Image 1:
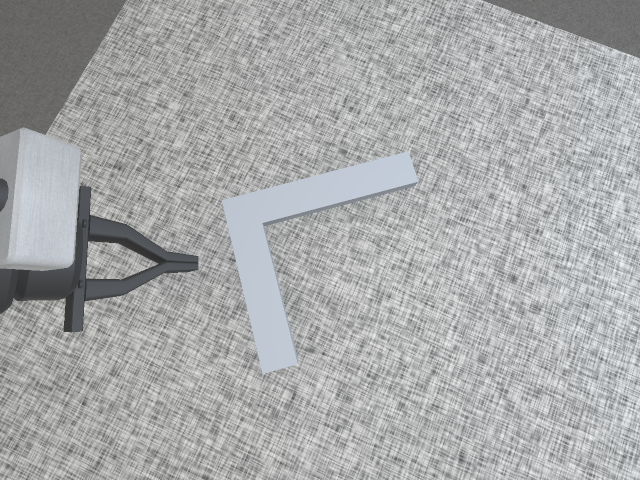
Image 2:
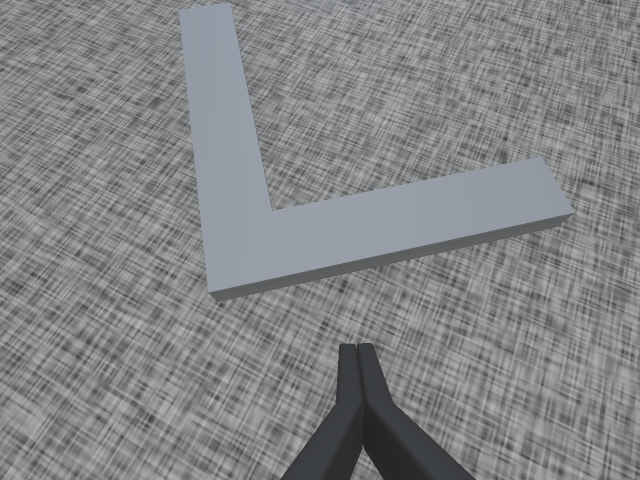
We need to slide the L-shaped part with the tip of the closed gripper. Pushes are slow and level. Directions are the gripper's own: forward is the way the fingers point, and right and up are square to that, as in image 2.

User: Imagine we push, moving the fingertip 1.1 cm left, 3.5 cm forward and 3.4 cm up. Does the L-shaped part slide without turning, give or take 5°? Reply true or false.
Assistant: true

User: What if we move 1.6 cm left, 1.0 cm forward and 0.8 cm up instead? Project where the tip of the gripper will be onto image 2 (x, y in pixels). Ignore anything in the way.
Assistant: [304, 324]
